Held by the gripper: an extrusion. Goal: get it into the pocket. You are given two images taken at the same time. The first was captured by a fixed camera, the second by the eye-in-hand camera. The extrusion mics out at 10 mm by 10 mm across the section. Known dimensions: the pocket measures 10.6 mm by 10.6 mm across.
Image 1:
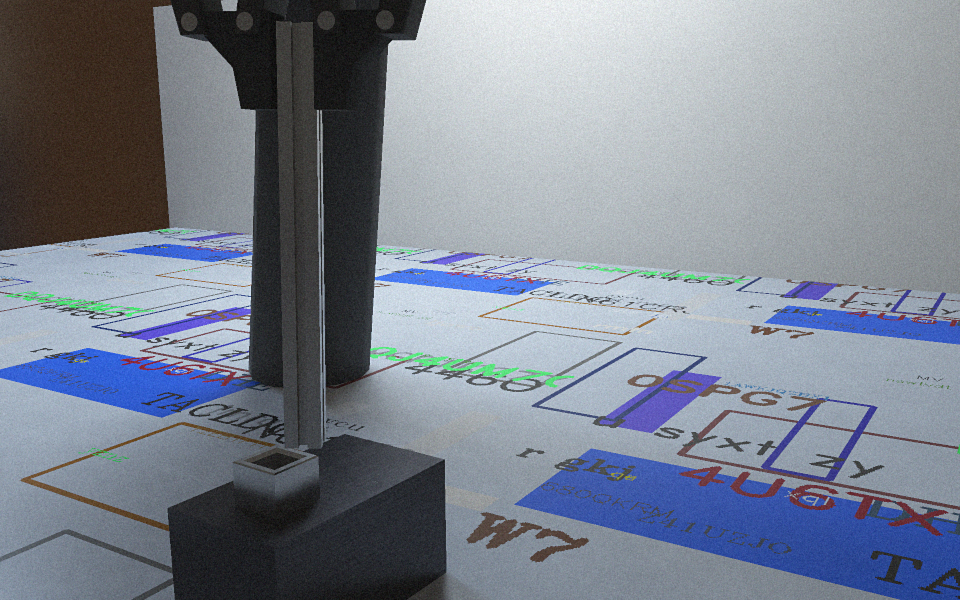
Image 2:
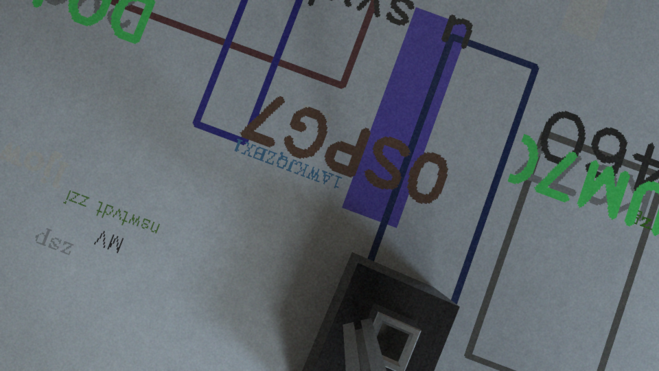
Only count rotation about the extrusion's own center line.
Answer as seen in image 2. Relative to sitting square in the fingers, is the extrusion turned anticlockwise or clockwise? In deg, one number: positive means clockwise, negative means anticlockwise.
-12
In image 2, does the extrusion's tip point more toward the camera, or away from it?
away
